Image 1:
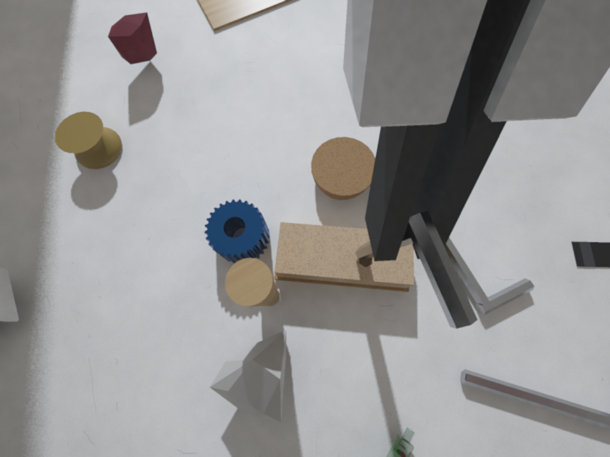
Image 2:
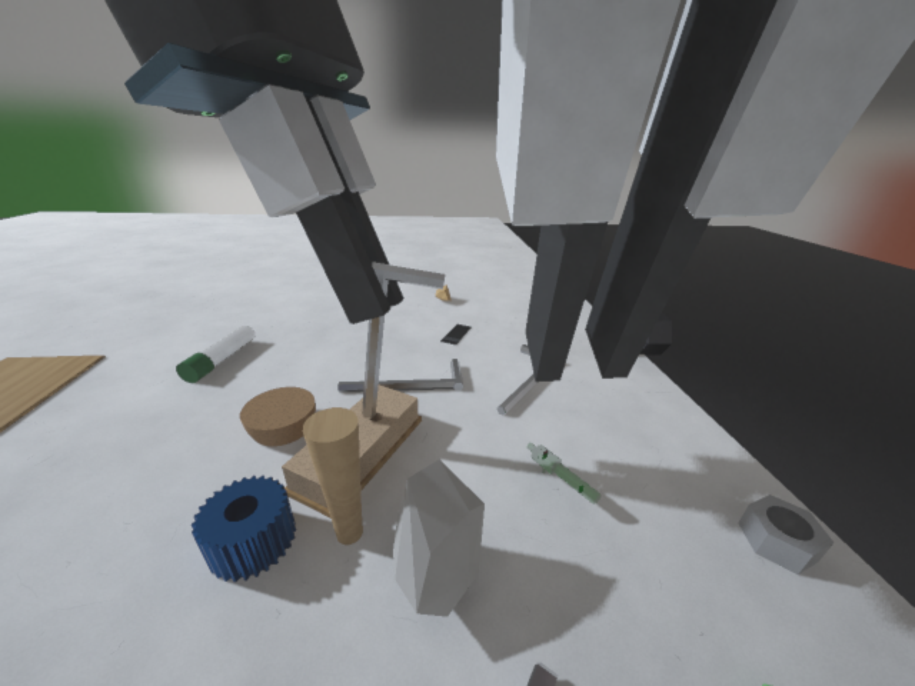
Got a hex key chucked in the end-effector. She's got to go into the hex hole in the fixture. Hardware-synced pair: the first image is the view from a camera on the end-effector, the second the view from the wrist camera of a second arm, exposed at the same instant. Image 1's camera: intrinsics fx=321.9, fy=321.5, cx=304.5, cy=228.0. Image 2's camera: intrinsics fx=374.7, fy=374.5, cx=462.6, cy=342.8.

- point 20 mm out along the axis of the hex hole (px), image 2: [373, 387]
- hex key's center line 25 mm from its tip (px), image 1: [372, 248]
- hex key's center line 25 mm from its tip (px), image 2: [371, 377]
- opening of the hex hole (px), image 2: [376, 417]
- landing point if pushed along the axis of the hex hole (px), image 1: [361, 254]
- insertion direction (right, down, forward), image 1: [0.03, 0.30, 0.95]
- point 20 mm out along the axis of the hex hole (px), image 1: [371, 251]
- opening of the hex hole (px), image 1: [365, 260]
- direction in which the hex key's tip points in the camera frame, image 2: [-0.18, 0.87, 0.46]
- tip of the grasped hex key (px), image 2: [368, 415]
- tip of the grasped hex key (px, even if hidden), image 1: [361, 253]
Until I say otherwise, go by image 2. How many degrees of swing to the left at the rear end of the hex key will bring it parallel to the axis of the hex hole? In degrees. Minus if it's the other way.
8
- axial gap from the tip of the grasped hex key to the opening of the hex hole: 2.3 mm
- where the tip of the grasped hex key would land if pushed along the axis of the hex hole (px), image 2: [369, 418]
